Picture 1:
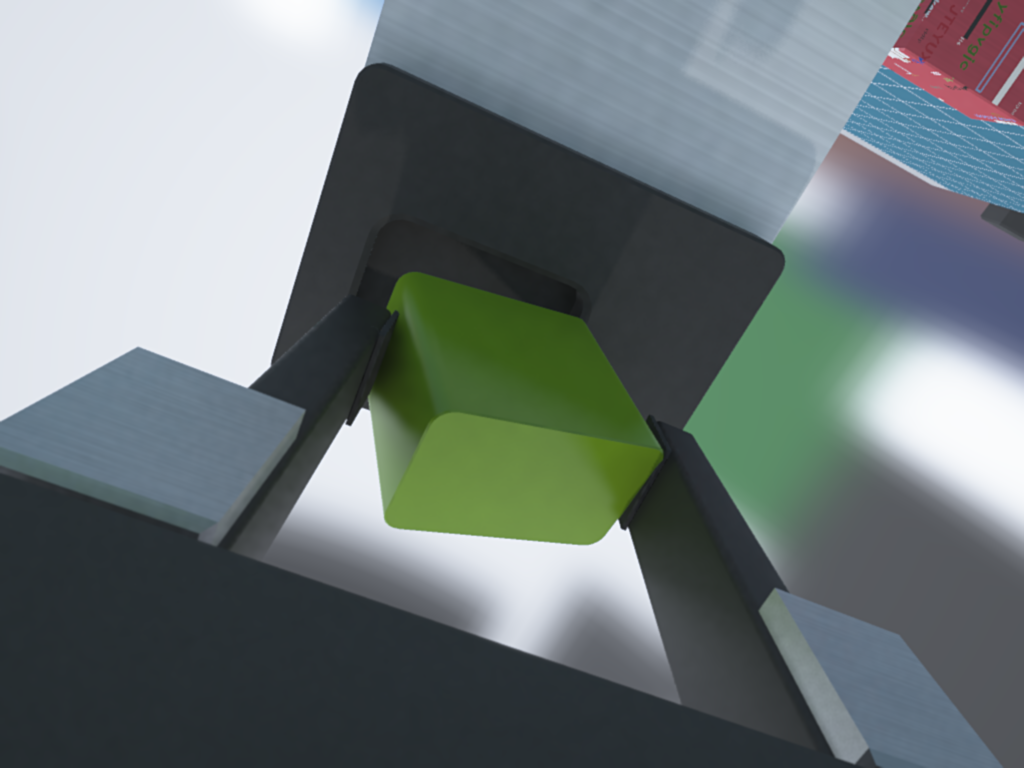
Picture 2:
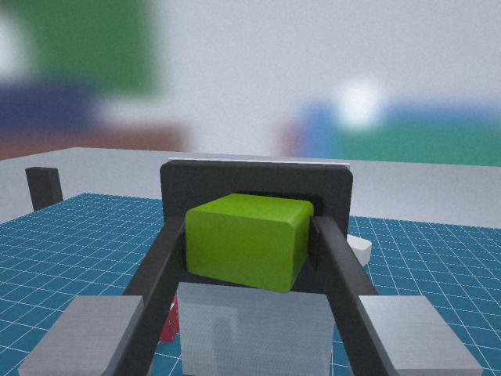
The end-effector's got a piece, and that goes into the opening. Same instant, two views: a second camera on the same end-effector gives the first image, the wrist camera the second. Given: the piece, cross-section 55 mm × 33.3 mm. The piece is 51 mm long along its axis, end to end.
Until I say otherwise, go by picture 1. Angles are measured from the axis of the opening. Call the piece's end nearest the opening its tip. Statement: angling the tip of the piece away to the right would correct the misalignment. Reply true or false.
true

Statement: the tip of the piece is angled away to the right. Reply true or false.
false

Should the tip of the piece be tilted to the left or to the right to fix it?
The tip should be tilted to the right.

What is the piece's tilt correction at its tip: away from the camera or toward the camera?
The tip needs 13° away from the camera.

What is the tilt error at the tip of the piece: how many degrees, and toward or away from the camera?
13° toward the camera

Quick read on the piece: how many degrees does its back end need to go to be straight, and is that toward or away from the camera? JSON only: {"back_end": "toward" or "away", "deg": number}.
{"back_end": "toward", "deg": 13}

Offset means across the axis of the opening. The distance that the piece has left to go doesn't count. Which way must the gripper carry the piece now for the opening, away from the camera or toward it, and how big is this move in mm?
Toward the camera, 5.0 mm.

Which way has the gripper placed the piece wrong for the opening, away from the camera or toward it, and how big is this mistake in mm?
Away from the camera, 5.0 mm.

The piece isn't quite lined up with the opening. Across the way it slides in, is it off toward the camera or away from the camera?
away

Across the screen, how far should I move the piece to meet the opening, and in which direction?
2.5 mm to the left

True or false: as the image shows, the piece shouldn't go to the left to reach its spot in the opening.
False

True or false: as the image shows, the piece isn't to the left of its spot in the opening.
True
